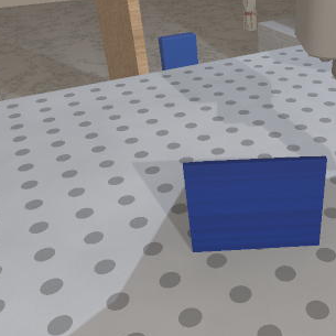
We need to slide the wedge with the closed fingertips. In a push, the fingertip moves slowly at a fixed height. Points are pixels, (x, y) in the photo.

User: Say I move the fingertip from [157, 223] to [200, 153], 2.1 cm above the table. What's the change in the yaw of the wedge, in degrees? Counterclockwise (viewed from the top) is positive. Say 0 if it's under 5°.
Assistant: -9
